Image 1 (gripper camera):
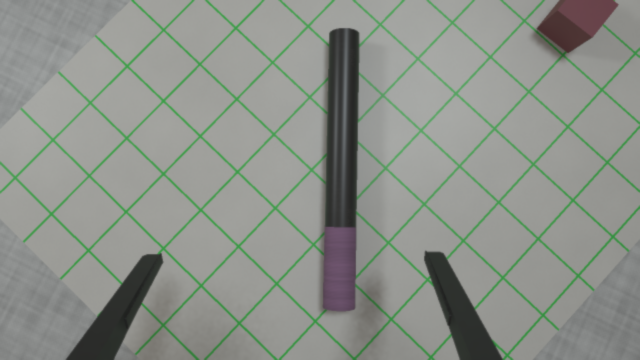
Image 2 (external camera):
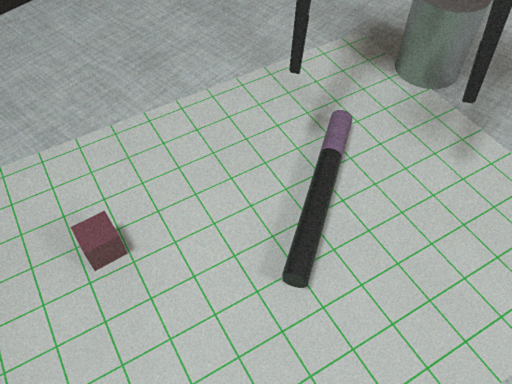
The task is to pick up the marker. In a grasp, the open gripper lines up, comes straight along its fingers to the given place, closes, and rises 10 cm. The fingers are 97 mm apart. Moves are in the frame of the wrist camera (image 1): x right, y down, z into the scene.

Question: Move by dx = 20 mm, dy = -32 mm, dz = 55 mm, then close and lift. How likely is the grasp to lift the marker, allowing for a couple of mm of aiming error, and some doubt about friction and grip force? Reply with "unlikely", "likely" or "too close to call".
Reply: too close to call

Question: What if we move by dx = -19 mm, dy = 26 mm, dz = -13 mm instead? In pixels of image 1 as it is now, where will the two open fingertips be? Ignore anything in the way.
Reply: (94, 339) and (377, 336)

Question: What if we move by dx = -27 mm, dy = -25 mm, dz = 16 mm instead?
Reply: (110, 189) and (349, 187)

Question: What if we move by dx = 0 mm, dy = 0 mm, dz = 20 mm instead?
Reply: (179, 249) and (412, 247)
